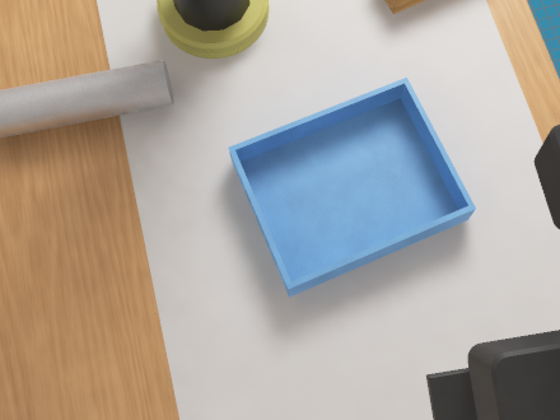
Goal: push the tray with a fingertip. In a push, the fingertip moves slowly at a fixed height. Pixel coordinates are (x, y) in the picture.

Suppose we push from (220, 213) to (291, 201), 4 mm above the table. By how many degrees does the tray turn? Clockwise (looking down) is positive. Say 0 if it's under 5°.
0
